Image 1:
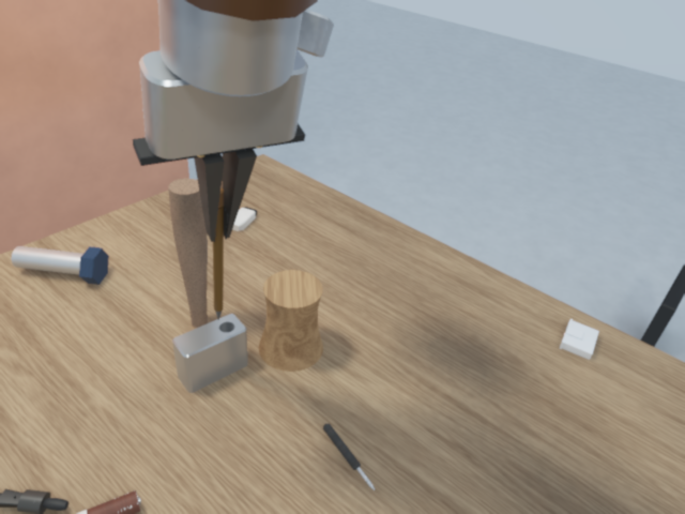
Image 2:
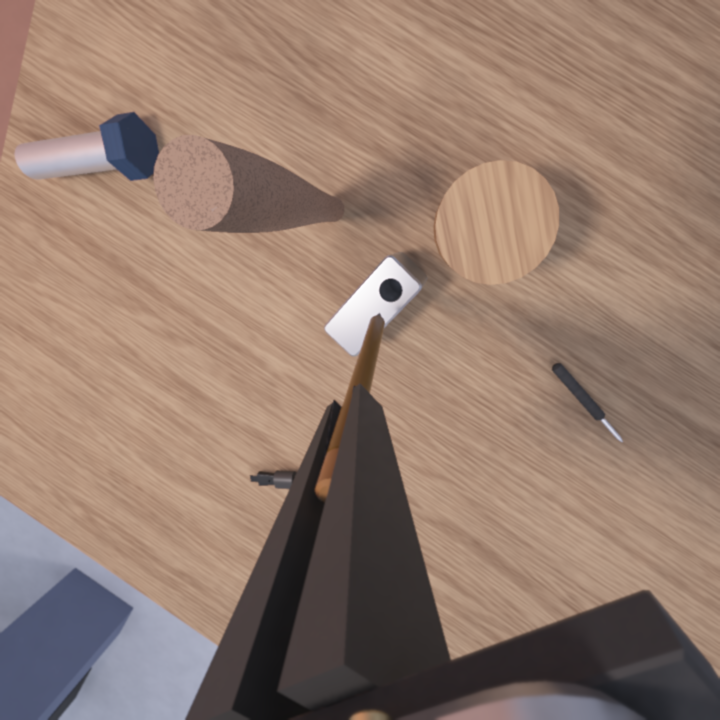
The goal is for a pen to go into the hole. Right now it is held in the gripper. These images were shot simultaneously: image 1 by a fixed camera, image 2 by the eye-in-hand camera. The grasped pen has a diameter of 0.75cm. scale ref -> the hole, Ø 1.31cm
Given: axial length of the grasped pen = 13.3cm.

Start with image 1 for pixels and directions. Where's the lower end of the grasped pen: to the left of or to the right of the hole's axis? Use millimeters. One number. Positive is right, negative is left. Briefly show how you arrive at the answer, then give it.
Leading end at (218, 319), hole at (226, 327)
Gap along the axis ≈ 16.6 mm
Pushed straight in, it lands at (219, 334)
Its miss has a component of 7.7 px left
Scale that way ≈ 1.22 px/mm
Offset = 7.7 / 1.22 = 6.3 mm
Answer: -6.3
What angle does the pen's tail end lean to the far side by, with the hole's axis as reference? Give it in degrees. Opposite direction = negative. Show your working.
If it were straight, the pen would be seen about 47° from end-on
It's seen about 39° from end-on
Its tail end leans 47 - 39 = 8° to the near side, so its leading end points to the far side
Answer: -8
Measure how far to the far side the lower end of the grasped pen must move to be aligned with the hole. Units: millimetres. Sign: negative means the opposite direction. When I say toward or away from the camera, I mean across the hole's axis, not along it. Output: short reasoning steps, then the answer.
Leading end at (218, 319), hole at (226, 327)
Gap along the axis ≈ 16.6 mm
Pushed straight in, it lands at (219, 334)
Its miss has a component of 6.5 px to the near side
Scale that way ≈ 0.83 px/mm
Offset = 6.5 / 0.83 = 7.8 mm
Answer: 7.8
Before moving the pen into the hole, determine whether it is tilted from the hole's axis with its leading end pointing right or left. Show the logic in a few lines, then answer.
Leading end at (218, 319)
50 mm back along its center line: (218, 277)
If it were straight, that would be at (215, 271)
The difference has a component of 2.9 px right
At about 1.36 px/mm, that's 2.9 / 1.36 = 2.1 mm
Its tail end leans asin(2.1 / 50) = 2° that way, so its leading end points left
Answer: Left
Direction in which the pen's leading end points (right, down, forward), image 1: [-0.15, 0.71, 0.69]
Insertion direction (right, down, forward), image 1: [-0.08, 0.80, 0.59]
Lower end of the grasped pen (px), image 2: (379, 313)
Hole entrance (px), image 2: (390, 290)
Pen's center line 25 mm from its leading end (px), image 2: (375, 329)
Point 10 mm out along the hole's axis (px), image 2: (387, 292)
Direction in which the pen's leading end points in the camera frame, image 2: [0.12, -0.40, 0.91]
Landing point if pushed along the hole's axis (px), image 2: (384, 307)
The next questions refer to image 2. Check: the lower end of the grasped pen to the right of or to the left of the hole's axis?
Left
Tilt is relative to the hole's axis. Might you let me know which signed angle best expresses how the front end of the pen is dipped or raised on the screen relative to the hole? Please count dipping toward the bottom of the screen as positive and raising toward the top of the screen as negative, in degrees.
-7°
